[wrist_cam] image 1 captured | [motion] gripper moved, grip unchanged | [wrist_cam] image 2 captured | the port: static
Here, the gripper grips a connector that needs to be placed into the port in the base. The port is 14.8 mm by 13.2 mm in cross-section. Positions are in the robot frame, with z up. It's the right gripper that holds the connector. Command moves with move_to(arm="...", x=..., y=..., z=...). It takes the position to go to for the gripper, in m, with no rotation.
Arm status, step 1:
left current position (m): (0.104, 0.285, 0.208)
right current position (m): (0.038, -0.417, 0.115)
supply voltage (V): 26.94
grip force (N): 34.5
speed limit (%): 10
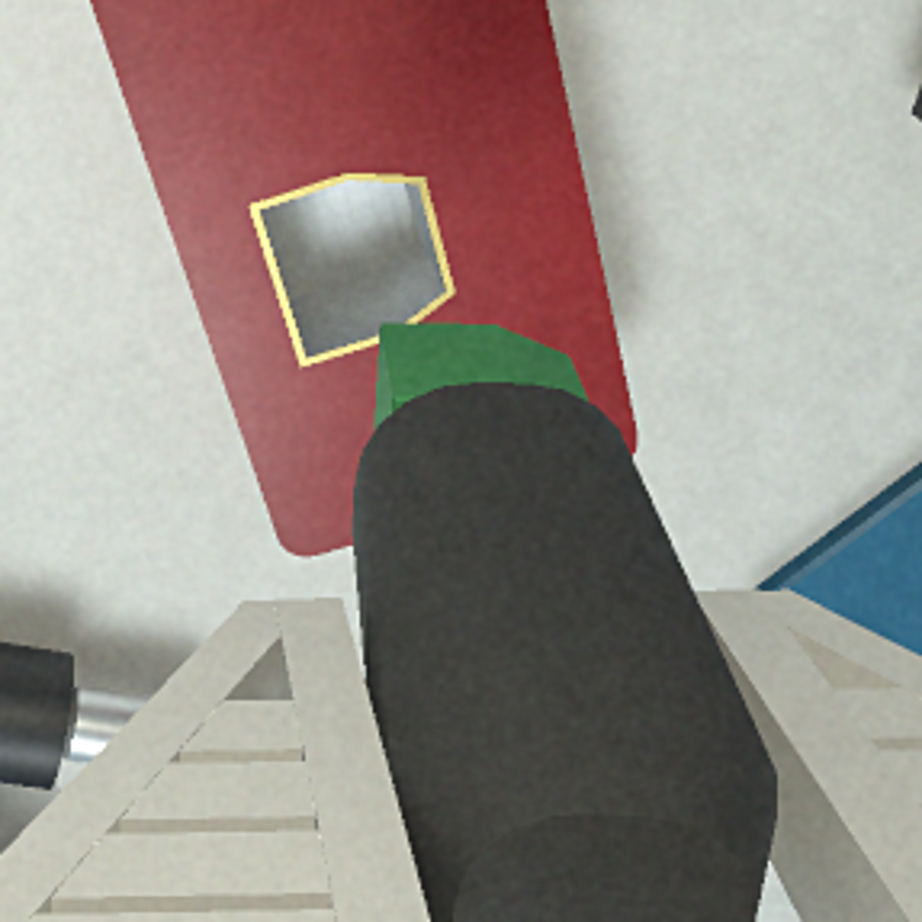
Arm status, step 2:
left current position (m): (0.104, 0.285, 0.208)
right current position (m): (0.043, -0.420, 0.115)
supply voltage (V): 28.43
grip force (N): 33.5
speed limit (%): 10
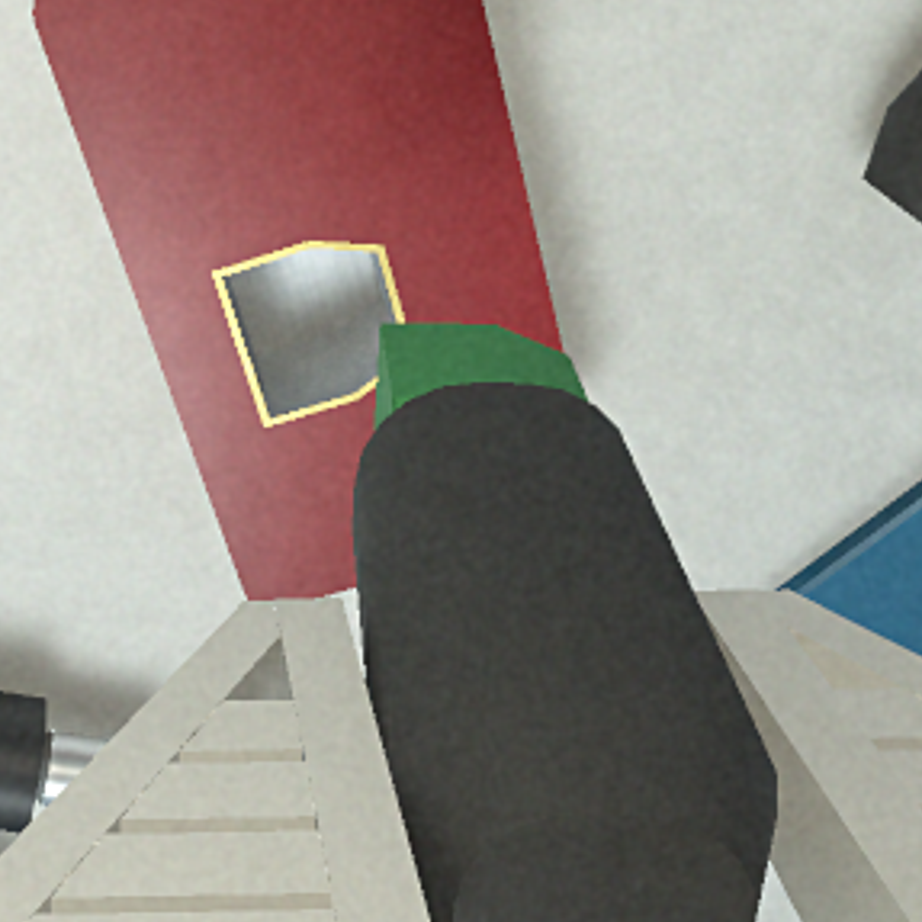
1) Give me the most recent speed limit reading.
10%

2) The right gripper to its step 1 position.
move_to(arm="right", x=0.038, y=-0.417, z=0.115)
